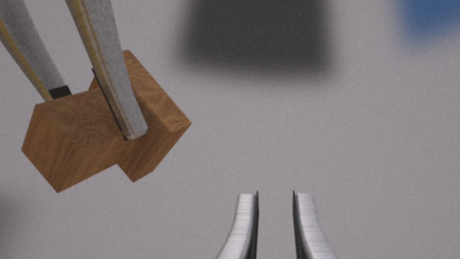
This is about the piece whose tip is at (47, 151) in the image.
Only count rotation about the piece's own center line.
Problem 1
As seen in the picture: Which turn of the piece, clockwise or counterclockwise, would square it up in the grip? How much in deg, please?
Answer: Clockwise, 27°
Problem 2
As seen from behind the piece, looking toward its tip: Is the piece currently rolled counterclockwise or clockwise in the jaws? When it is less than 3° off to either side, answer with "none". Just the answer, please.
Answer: Clockwise
